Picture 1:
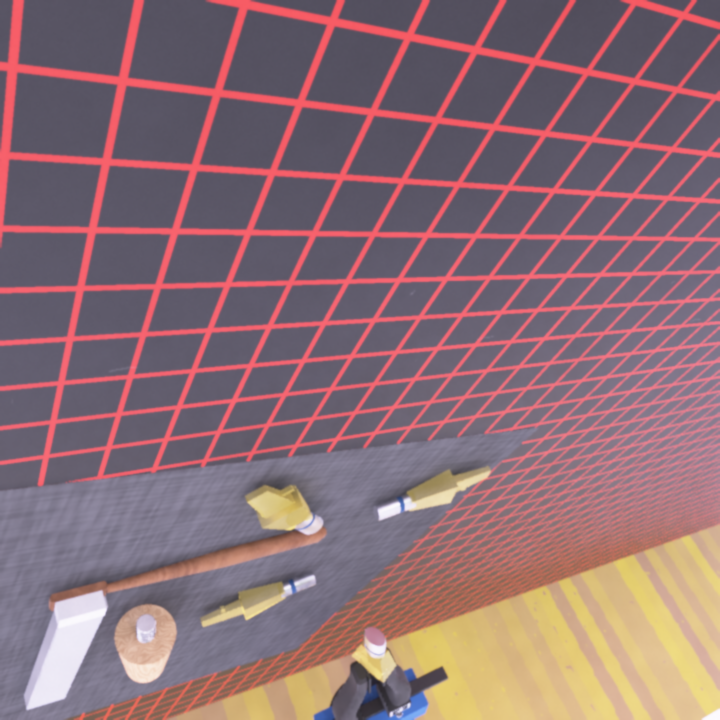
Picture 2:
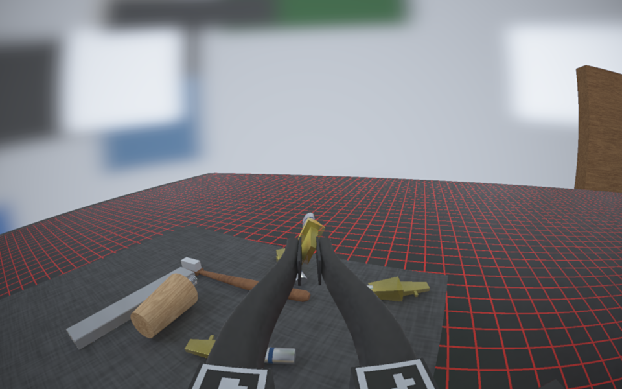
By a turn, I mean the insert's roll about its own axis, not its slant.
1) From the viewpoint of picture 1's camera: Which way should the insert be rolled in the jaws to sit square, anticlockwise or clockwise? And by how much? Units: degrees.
clockwise, 26.6°
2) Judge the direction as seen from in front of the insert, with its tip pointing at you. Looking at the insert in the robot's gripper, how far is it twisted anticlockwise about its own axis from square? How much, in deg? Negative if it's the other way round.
26.6
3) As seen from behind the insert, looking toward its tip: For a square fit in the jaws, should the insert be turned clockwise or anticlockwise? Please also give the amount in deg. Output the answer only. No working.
anticlockwise, 26.6°
